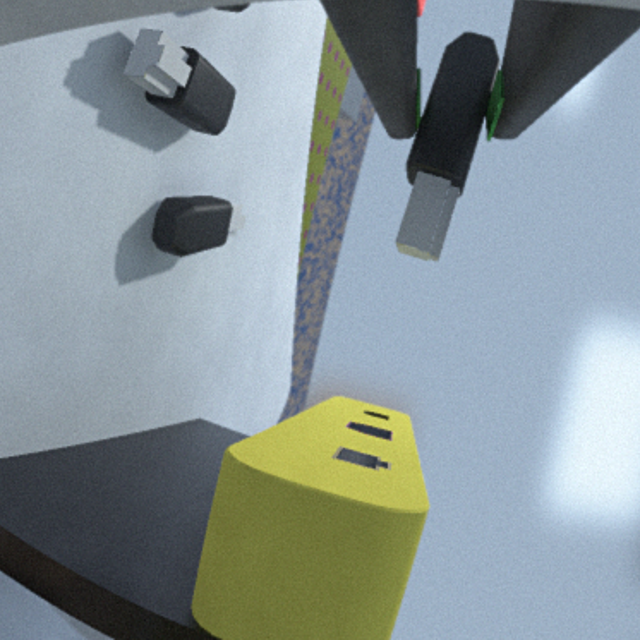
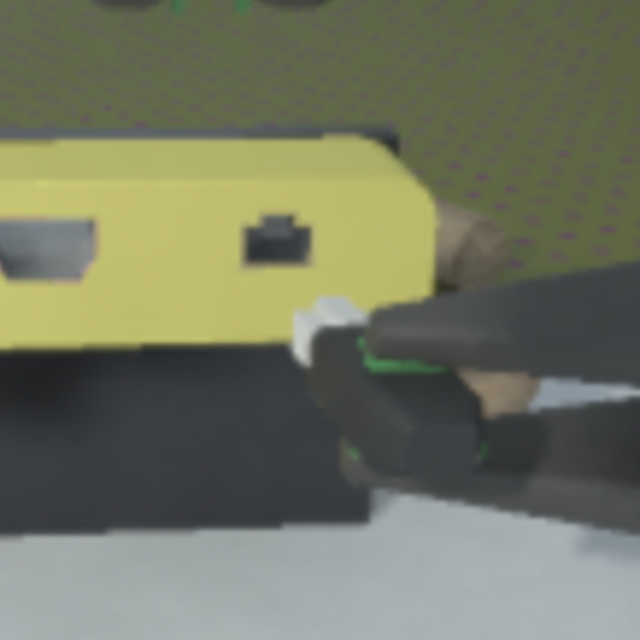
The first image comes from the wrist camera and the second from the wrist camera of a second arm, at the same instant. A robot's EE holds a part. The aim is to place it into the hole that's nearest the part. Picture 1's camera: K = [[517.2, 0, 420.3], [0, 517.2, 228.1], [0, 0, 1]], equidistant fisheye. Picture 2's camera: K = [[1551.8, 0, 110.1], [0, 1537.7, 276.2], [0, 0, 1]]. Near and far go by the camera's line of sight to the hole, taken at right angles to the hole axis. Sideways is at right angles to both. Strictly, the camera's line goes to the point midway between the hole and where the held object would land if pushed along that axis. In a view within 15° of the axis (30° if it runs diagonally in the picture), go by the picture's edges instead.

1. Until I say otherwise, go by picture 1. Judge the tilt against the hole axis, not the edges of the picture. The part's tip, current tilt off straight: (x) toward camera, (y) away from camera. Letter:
y
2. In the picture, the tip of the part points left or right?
left
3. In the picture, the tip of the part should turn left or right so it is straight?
right
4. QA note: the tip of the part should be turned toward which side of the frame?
Right
